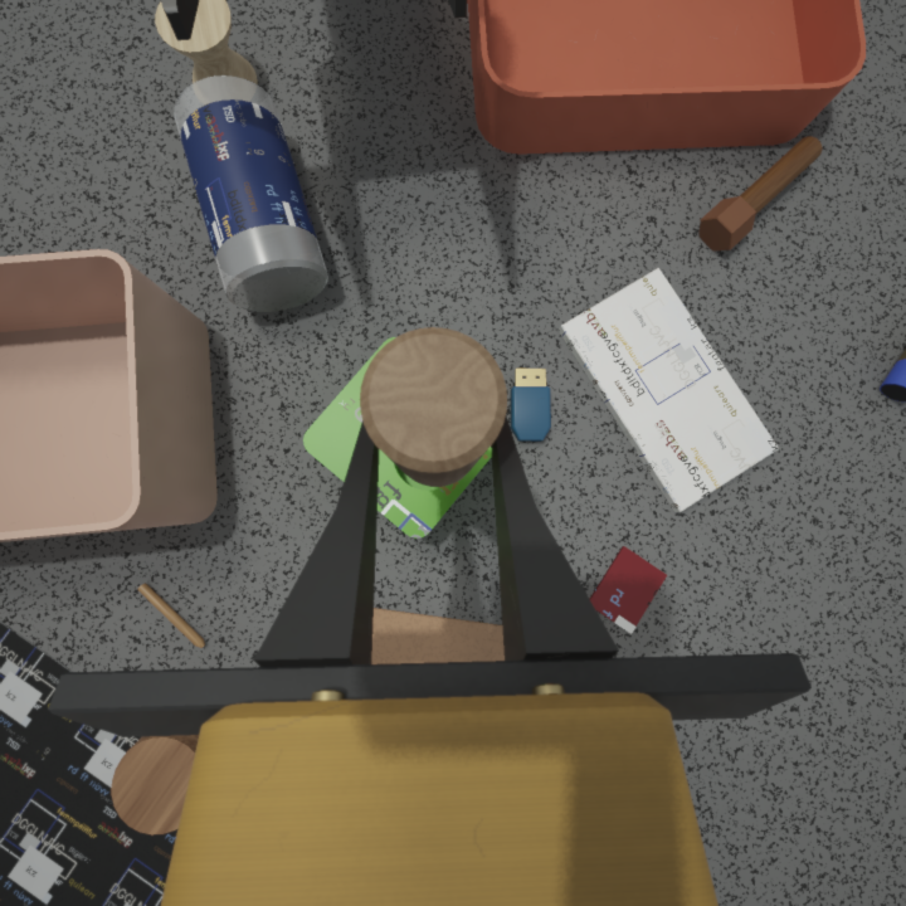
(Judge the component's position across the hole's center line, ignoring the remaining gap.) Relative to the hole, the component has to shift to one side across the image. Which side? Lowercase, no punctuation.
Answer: left
